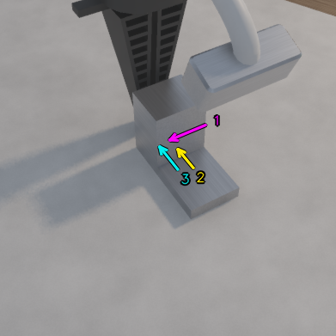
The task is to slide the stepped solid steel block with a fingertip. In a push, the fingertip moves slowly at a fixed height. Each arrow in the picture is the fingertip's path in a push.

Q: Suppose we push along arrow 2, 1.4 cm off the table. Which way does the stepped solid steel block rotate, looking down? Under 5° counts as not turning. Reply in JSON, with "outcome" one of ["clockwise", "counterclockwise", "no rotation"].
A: {"outcome": "no rotation"}
